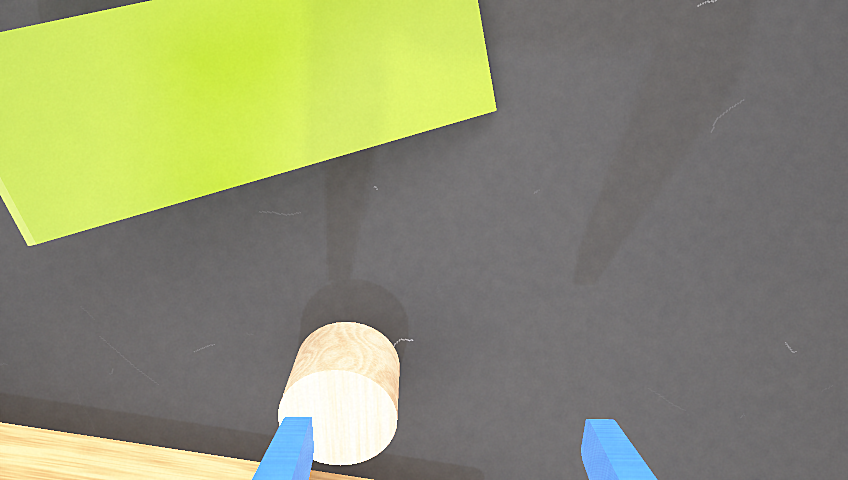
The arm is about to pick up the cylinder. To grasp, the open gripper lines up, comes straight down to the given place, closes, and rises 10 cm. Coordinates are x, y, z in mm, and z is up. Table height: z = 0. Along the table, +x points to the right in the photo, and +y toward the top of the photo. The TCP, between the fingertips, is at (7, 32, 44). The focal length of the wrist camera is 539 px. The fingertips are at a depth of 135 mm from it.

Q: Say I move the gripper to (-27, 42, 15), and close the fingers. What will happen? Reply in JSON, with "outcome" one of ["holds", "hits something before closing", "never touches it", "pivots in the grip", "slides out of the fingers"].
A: {"outcome": "slides out of the fingers"}

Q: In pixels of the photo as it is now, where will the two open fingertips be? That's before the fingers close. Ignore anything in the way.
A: (211, 337) and (444, 339)

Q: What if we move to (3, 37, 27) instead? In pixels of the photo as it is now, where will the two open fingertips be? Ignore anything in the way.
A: (309, 377) and (556, 379)

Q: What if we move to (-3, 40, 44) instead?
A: (272, 408) and (548, 410)

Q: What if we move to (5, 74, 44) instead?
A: (291, 282) and (597, 286)

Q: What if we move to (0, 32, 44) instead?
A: (284, 432) and (555, 434)
